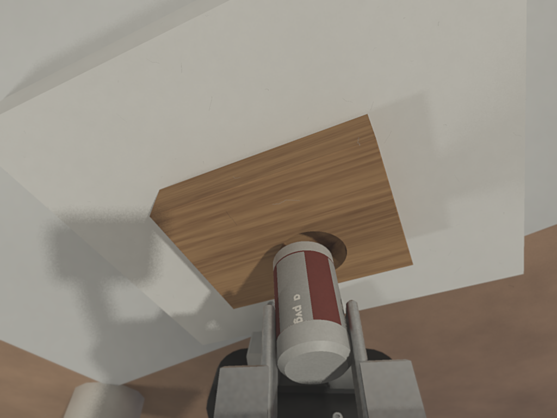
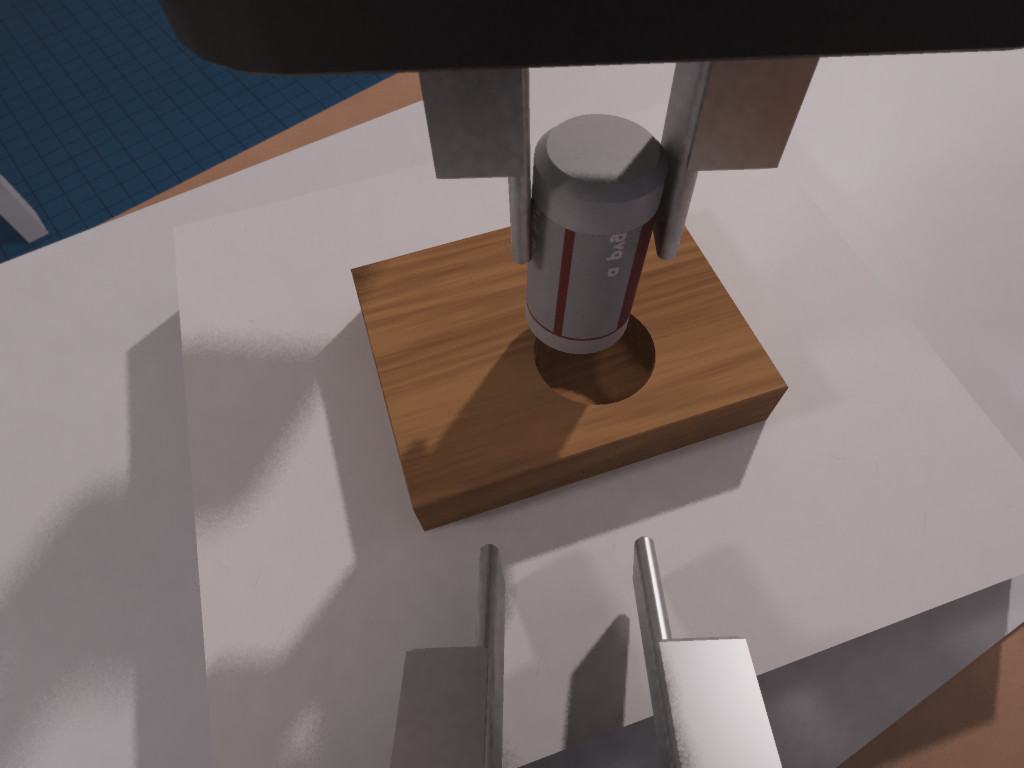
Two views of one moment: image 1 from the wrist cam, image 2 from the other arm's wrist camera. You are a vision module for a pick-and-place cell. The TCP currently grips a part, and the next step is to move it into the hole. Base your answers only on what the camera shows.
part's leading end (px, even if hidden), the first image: [302, 259]
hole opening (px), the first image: [312, 255]
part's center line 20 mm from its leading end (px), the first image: [307, 301]
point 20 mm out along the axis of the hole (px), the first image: [316, 296]
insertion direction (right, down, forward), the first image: [0.01, -0.67, 0.74]
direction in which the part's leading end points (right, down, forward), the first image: [-0.04, -0.62, 0.78]
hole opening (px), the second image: [594, 351]
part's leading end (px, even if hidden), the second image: [575, 318]
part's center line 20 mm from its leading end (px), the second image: [586, 253]
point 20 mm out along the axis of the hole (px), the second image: [601, 297]
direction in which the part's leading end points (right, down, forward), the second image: [-0.02, 0.55, 0.83]
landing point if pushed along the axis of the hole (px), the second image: [574, 333]
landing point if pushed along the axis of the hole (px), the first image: [301, 247]

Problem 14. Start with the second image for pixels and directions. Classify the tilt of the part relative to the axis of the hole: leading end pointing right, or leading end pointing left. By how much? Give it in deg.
3° left

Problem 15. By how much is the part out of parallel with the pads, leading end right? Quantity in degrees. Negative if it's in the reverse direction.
-3

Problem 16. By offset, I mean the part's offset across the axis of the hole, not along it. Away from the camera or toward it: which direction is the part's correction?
Toward the camera.

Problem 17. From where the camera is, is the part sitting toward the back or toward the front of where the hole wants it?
back

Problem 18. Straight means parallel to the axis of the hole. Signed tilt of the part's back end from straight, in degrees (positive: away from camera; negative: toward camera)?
+4°

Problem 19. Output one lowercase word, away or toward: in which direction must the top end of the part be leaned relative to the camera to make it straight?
toward
